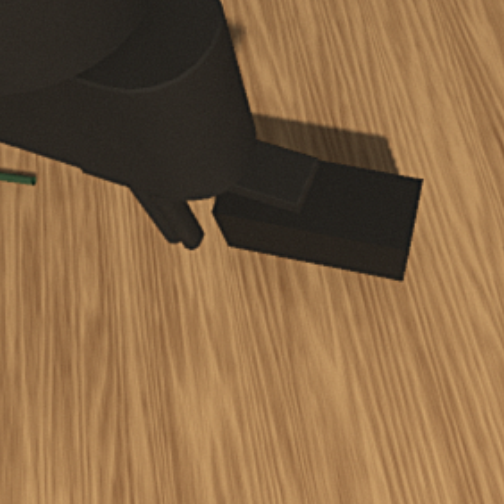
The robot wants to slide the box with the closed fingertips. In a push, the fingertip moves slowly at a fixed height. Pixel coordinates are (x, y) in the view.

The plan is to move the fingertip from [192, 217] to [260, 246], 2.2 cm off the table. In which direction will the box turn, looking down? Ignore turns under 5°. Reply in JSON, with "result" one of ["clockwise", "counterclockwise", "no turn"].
{"result": "counterclockwise"}
